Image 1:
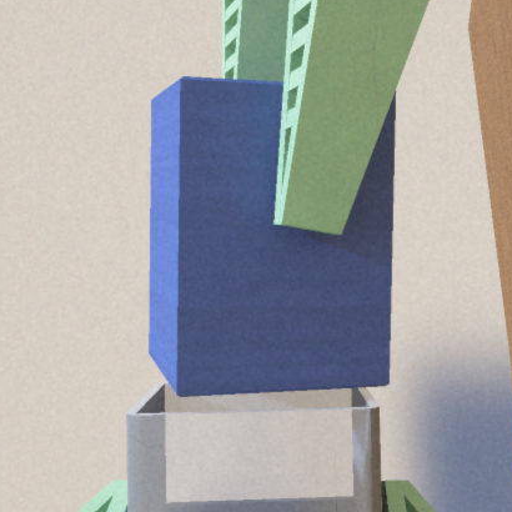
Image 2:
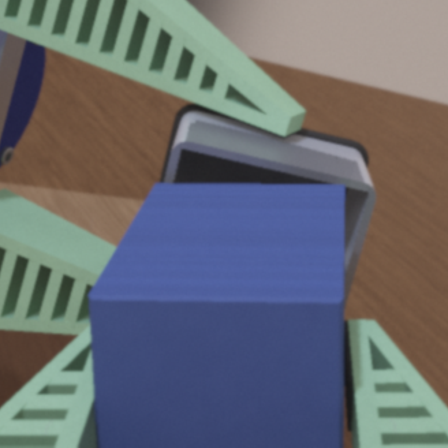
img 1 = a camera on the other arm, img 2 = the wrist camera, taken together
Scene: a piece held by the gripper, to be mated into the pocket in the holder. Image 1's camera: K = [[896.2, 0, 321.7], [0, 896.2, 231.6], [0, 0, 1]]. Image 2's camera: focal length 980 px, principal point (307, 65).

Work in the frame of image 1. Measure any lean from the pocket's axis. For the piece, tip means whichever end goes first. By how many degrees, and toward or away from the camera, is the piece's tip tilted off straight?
5.0 degrees, away from the camera.

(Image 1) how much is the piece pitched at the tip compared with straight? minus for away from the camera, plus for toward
-5.0°

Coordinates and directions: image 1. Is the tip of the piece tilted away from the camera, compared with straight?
Yes

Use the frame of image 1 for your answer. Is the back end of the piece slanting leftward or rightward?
It slants rightward.

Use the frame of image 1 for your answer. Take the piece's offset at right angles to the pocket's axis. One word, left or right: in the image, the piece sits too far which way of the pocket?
right

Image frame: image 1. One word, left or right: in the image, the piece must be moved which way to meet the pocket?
left
